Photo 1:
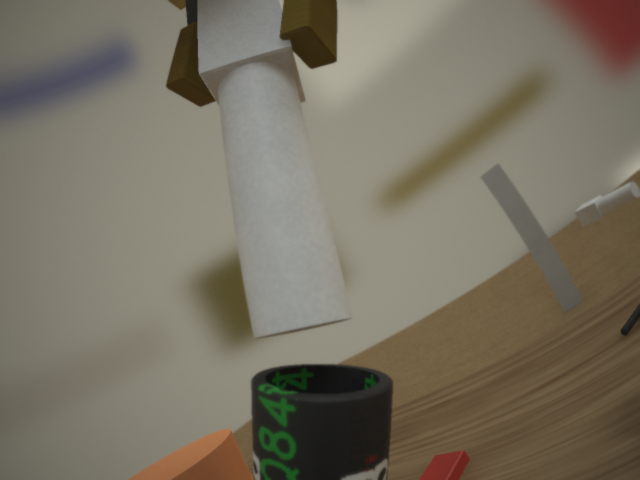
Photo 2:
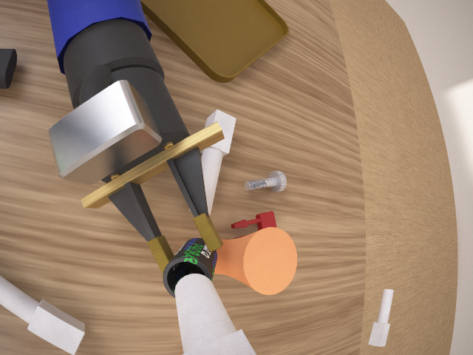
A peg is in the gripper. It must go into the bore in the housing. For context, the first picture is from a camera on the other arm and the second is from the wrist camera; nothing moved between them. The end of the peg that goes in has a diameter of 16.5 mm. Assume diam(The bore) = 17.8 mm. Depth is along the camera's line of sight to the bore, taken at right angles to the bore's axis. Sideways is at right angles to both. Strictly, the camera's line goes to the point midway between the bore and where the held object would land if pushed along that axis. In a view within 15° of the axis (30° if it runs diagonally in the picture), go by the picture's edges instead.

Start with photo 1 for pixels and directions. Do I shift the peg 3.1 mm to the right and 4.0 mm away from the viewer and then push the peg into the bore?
Not yet. That move goes the wrong way. Swing the peg's rear end 13° to the right and 8° toward the viewer, pivoting on its tip. Shift the peg 3.1 mm to the right and 4.0 mm toward the viewer. Then guide it straight in.
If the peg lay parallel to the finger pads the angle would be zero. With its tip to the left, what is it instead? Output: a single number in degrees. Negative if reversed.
-15
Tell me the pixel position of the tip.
[303, 329]
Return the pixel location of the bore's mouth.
[322, 377]
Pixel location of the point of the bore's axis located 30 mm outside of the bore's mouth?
[324, 187]
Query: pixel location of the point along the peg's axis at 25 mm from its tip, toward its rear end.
[275, 190]
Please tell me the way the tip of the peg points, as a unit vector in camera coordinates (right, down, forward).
[0.22, 0.94, -0.26]
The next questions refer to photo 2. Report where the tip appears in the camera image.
[194, 291]
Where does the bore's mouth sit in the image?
[186, 280]
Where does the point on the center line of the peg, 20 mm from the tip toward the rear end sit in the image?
[201, 315]
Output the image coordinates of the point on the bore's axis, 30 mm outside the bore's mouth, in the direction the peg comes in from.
[170, 312]
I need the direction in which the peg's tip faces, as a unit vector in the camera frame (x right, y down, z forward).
[-0.27, 0.00, 0.96]
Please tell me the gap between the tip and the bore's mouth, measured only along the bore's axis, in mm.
7.2 mm
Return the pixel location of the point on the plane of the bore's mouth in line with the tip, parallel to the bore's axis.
[197, 285]
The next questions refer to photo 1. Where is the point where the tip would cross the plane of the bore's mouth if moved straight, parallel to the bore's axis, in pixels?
[303, 371]
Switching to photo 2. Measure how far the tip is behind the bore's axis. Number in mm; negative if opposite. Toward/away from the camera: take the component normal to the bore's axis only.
0.1
